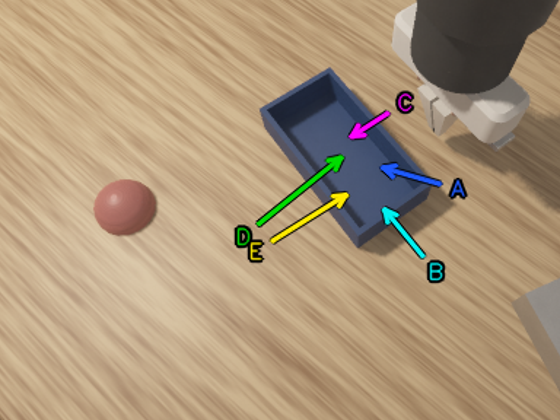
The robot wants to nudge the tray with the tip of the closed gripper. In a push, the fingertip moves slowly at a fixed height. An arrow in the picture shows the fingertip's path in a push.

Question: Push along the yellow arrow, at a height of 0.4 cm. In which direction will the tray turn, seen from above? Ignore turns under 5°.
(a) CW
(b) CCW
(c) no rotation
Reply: b
